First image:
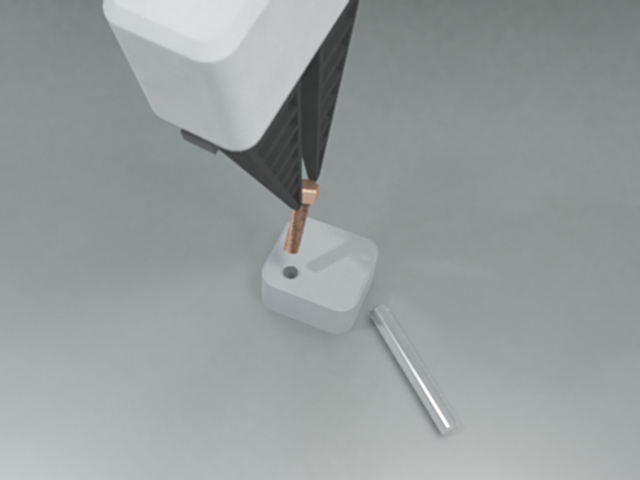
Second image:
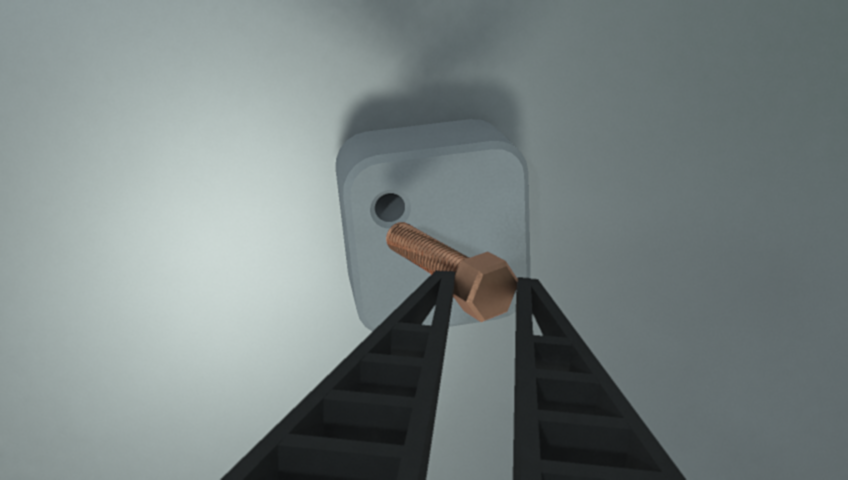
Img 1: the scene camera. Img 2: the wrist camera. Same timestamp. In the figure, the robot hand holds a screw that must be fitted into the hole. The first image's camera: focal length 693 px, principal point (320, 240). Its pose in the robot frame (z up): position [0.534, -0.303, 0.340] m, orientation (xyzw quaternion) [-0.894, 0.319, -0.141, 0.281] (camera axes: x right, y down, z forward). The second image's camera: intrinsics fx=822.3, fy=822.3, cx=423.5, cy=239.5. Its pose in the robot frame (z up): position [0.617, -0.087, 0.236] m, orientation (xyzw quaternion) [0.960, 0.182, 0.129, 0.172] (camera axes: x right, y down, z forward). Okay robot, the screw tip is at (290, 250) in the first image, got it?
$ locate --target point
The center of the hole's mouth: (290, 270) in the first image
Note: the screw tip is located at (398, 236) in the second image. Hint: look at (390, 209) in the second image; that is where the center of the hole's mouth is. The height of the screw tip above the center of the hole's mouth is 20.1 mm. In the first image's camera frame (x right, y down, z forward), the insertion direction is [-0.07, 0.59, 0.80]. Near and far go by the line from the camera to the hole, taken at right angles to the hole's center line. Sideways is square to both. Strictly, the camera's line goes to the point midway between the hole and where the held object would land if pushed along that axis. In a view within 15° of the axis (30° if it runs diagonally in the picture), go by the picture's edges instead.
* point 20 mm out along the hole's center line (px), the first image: (292, 249)
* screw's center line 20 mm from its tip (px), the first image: (298, 218)
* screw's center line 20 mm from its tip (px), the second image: (443, 262)
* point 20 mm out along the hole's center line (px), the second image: (402, 236)
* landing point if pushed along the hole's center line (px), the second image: (387, 208)
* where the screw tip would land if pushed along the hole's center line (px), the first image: (289, 271)
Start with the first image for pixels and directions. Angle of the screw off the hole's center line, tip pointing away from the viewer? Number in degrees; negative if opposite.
-21
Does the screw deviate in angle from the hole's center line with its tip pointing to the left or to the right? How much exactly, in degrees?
8 degrees left
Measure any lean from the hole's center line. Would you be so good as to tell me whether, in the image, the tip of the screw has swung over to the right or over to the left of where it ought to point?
It has swung 8° over to the left.
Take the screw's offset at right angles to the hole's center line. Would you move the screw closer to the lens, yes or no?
No
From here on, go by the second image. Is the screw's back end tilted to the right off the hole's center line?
yes
